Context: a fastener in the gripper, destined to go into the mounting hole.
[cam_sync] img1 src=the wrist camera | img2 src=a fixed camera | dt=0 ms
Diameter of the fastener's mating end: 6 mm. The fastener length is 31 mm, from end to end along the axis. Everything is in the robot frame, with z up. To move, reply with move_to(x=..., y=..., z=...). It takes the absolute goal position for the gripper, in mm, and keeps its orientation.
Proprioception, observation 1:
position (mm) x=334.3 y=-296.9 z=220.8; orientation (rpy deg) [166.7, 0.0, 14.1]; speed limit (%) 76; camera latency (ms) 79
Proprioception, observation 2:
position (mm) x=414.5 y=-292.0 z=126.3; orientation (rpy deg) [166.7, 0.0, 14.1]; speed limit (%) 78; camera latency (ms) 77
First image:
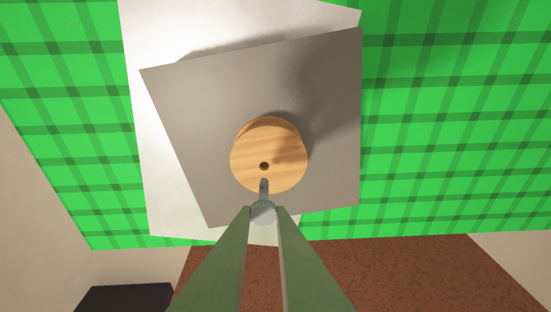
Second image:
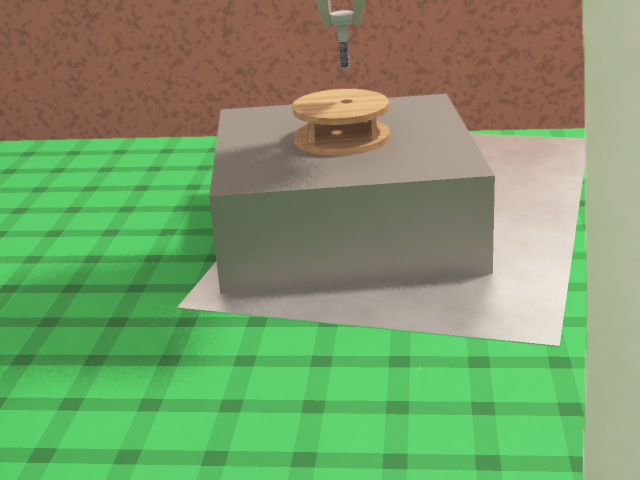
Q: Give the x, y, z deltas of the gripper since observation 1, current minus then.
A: x=80.2 y=4.9 z=-94.5
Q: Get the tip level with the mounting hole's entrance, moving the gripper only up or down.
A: move_to(x=414.5, y=-292.0, z=105.2)
